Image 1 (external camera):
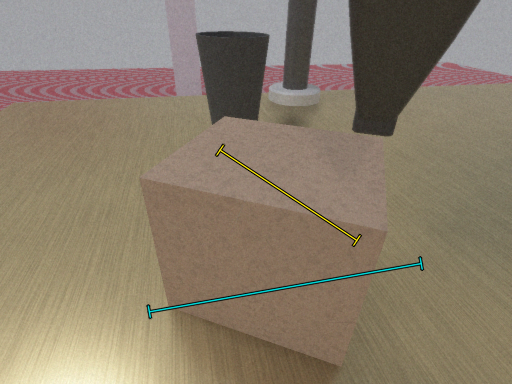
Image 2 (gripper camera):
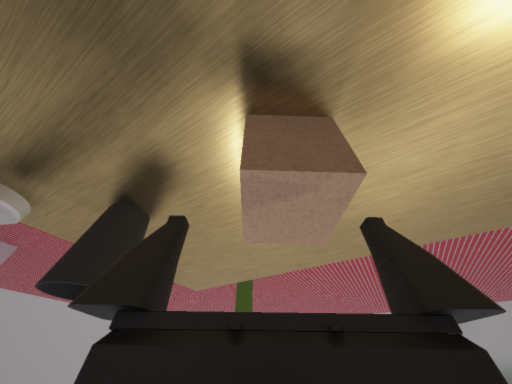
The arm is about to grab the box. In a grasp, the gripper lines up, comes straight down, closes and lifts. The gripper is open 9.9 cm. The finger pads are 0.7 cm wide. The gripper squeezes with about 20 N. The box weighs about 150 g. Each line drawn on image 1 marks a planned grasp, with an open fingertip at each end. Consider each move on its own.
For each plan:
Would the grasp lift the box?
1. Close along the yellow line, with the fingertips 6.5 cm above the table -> No.
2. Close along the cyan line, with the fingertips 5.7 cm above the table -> No.
